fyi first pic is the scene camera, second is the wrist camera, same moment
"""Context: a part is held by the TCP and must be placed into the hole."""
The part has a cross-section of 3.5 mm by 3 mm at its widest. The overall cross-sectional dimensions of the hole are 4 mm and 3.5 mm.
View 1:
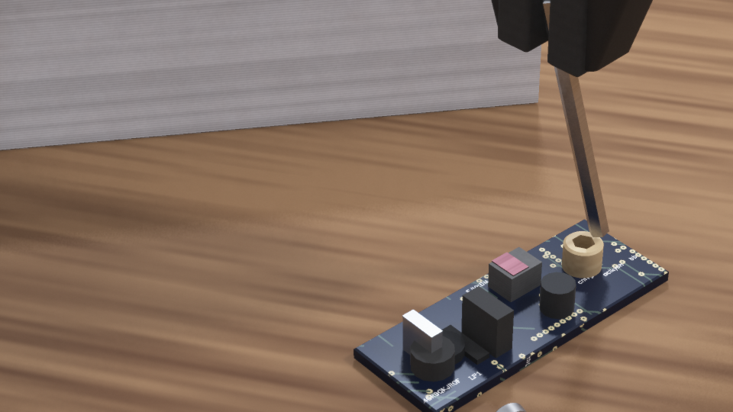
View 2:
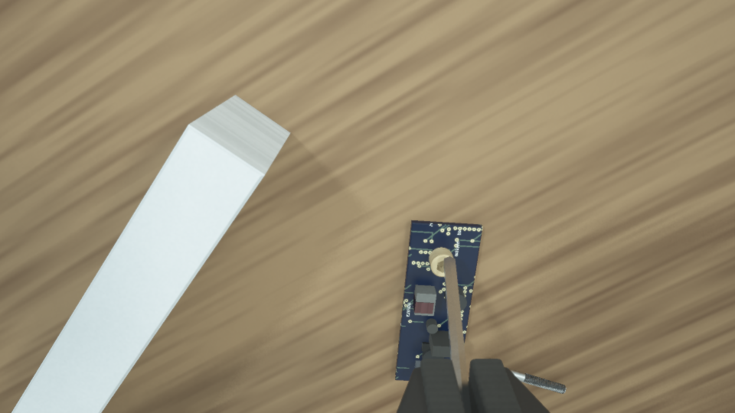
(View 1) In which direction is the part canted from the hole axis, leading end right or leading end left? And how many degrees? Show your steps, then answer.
Leading end at (599, 231)
30 mm back along its center line: (571, 98)
If it were straight, that would be at (612, 81)
The difference has a component of 39.1 px left
At about 6.37 px/mm, that's 39.1 / 6.37 = 6.1 mm
Its rear end leans asin(6.1 / 30) = 12° that way, so its leading end points right
=> Right, 12 deg
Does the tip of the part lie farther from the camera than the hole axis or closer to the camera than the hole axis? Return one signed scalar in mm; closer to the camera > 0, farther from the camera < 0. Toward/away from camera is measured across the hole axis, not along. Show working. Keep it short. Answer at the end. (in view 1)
View 1: leading end at (599, 231), hole at (583, 241)
View 2: leading end at (449, 260), hole at (443, 266)
Let g be the gap along the axis, d the offset away from view 1's camera, and s the offset to the right in view 1
s ≈ 2.5 mm
In view 1 it looks 1.9 mm out along the axis: 0.8 g + 0.61 d = 1.9
In view 2 it looks -1.1 mm out along the axis: 0.47 g - 0.84 d - 0.28 s = -1.1
Solving: g = 1.4 mm, d = 1.3 mm
=> -1.3
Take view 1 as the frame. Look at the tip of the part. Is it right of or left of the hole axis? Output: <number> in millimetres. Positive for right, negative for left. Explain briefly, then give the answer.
Leading end at (599, 231), hole at (583, 241)
Gap along the axis ≈ 1.5 mm
Pushed straight in, it lands at (598, 238)
Its miss has a component of 14.9 px right
Scale that way ≈ 5.94 px/mm
Offset = 14.9 / 5.94 = 2.5 mm
=> +2.5
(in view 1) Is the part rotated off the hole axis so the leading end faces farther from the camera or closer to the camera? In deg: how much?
Farther, 8 deg
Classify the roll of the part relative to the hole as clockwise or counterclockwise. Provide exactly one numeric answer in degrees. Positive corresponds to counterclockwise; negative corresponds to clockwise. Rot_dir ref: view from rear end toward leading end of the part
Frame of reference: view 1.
+4
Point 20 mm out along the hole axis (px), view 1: (591, 144)
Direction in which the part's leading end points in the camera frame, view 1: [0.24, 0.71, 0.66]
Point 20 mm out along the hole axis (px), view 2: (455, 303)
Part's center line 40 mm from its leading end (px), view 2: (460, 382)
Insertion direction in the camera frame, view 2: [0.00, -0.35, 0.94]
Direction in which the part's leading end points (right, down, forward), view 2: [0.08, -0.56, 0.83]
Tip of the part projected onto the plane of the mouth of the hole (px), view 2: (448, 258)
